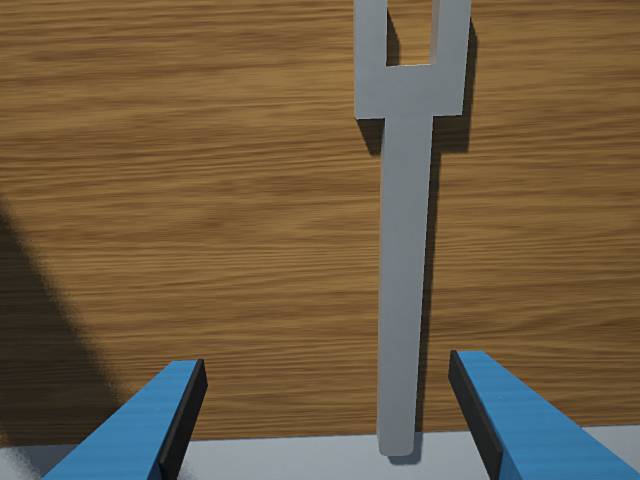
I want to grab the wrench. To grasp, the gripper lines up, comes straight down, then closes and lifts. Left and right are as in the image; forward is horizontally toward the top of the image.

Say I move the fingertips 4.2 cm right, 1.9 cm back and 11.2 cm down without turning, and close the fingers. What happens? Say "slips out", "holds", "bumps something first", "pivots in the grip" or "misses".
holds
